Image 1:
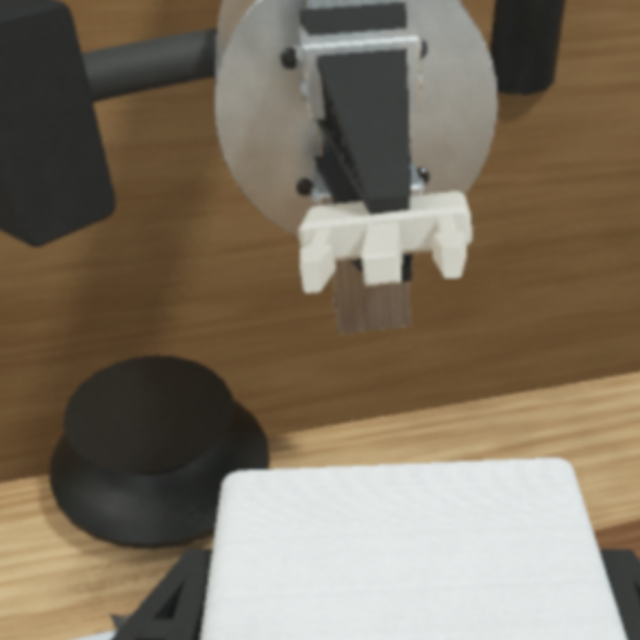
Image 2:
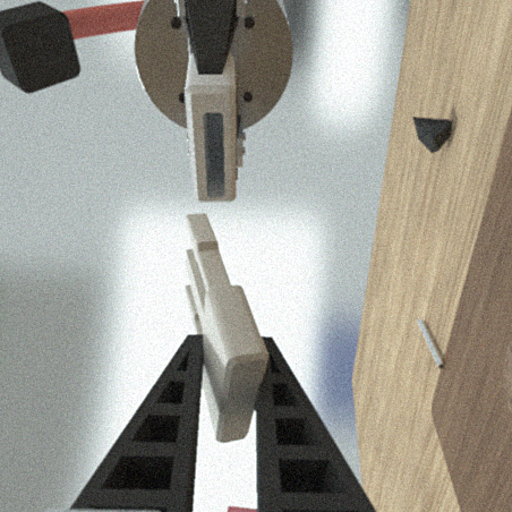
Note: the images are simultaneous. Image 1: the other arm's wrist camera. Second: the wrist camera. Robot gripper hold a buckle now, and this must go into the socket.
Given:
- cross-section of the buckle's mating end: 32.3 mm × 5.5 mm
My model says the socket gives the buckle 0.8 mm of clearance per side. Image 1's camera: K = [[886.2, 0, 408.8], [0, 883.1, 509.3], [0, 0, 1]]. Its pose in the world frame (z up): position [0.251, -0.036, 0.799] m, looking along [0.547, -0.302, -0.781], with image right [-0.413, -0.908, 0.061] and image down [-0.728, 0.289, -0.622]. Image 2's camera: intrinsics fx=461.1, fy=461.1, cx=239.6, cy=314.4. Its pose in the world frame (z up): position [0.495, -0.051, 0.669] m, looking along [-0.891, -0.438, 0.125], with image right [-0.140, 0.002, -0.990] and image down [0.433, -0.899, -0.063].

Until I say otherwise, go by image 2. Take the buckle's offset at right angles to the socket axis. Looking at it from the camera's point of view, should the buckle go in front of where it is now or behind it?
behind

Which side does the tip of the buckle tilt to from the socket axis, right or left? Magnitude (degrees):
14° left

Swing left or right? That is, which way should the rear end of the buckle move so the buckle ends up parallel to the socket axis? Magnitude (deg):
14° left

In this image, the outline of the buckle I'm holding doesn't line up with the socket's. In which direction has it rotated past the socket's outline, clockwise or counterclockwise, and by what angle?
Clockwise, 5°.

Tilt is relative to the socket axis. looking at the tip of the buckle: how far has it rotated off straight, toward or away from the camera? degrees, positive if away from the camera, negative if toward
-3°

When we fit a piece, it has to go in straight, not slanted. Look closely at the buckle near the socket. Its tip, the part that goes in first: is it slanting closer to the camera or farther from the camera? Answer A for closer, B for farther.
A

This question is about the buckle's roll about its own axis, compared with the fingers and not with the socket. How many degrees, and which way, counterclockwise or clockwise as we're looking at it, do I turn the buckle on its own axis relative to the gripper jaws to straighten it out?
4 degrees counterclockwise

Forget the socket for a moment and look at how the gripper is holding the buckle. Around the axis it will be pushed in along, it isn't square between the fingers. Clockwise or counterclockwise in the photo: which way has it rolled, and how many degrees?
clockwise, 4 degrees

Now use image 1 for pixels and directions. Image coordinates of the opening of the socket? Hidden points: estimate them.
[416, 507]

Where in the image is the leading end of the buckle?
[381, 269]

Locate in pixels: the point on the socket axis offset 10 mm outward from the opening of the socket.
[411, 461]

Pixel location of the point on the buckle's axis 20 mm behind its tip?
[384, 245]

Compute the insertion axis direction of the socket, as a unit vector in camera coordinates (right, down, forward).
[0.07, 0.67, -0.74]

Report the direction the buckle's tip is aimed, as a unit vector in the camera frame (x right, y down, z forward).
[0.00, 0.48, -0.87]

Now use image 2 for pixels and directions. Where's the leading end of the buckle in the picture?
[194, 255]

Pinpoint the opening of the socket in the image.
[214, 158]

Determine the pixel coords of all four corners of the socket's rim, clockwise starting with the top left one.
[202, 112], [223, 112], [225, 197], [207, 197]

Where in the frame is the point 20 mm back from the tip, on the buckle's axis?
[210, 308]

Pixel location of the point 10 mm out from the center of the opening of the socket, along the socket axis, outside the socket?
[214, 172]

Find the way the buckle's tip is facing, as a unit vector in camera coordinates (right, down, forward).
[-0.26, -0.75, 0.61]

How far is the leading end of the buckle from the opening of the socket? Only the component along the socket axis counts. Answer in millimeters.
59.4 mm

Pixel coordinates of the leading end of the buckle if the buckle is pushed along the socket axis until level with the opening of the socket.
[200, 152]

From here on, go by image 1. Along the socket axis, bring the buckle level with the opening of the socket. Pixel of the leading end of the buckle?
[399, 480]

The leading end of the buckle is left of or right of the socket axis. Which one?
left
